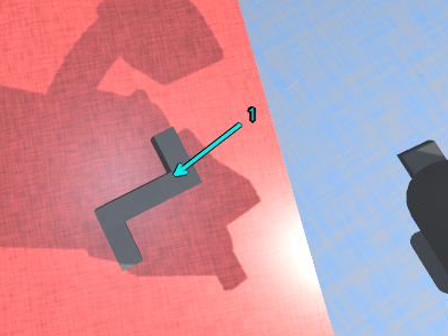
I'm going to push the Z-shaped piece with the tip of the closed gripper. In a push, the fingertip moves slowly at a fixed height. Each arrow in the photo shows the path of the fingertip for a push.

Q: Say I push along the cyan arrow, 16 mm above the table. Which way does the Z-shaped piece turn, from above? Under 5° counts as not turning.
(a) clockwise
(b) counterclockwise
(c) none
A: c
